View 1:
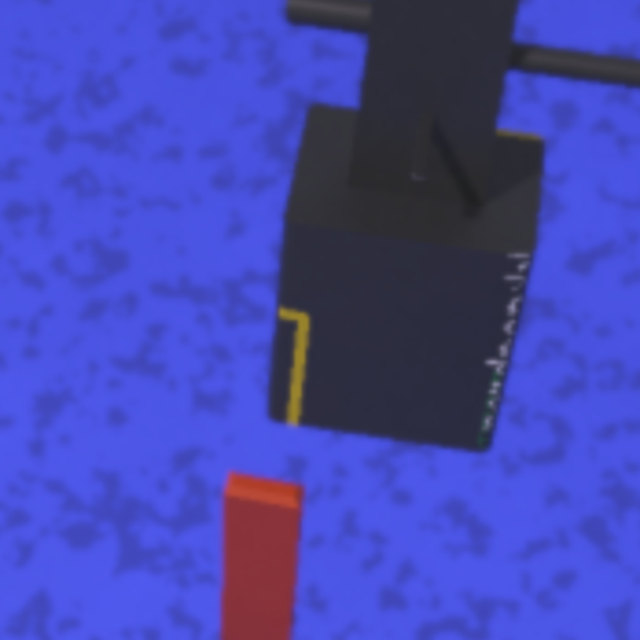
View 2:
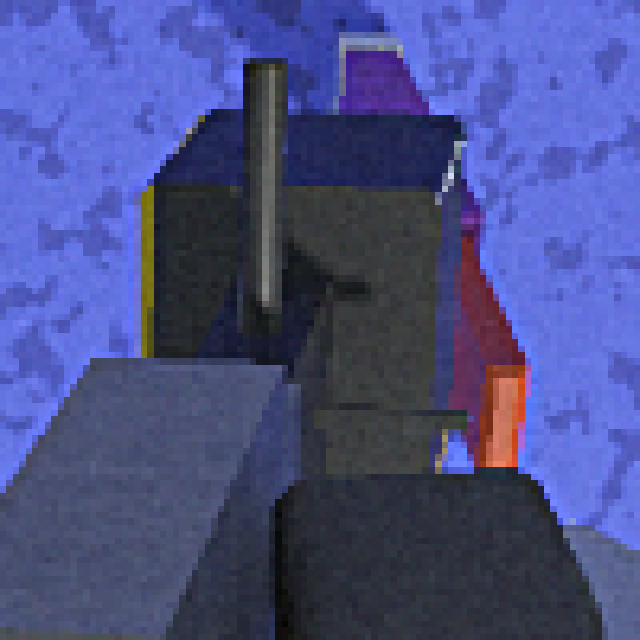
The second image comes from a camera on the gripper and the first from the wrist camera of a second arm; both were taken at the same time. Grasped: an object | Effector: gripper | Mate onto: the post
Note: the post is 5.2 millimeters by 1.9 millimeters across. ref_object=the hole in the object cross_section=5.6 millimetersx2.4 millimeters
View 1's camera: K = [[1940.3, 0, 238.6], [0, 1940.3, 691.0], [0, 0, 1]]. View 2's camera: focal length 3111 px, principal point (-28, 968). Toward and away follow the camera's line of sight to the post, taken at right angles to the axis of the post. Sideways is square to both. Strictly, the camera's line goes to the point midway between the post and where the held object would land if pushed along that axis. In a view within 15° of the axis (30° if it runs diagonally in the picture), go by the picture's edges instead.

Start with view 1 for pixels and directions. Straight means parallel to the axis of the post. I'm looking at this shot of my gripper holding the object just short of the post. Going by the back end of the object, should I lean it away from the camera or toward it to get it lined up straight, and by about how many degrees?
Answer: Toward the camera, 9°

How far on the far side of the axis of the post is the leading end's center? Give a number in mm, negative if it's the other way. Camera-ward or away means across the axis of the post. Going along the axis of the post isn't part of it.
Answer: 8.0

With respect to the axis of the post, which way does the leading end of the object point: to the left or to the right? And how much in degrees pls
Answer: 1° left

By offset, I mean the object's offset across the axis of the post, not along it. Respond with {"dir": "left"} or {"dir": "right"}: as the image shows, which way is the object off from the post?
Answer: {"dir": "right"}

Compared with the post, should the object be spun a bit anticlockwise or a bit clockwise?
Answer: clockwise

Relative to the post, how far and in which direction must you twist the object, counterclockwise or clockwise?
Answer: Twist it 3° clockwise.
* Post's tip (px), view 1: (264, 485)
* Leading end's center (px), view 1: (386, 379)
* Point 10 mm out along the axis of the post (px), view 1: (269, 394)
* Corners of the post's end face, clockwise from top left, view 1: (235, 473), (297, 485), (294, 497), (232, 485)
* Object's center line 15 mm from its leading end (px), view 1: (414, 200)
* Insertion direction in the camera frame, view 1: [-0.02, 0.47, 0.88]
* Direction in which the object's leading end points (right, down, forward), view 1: [-0.05, 0.60, 0.80]
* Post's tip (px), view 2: (503, 422)
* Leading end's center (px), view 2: (324, 283)
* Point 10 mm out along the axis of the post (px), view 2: (530, 486)
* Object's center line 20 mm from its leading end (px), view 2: (274, 398)
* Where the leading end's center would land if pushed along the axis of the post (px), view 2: (321, 273)
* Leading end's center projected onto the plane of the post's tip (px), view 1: (383, 397)

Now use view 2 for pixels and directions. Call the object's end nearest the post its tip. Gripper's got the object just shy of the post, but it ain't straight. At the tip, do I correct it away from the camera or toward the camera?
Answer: Toward

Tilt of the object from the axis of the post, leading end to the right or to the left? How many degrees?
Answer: 8° right

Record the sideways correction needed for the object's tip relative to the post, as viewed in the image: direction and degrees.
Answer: Left, 8°
